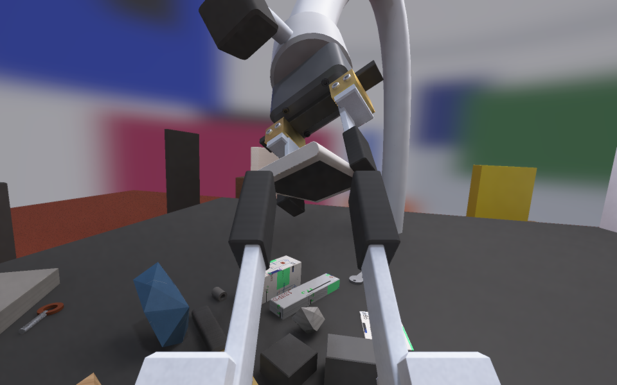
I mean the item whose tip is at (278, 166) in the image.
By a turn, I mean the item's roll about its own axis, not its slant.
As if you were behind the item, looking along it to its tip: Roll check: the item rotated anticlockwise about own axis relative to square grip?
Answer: yes

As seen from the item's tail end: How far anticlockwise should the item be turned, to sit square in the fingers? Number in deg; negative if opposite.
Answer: -4

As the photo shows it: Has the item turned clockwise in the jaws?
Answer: yes

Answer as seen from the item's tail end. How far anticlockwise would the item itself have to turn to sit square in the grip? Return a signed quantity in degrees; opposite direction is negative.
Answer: -4
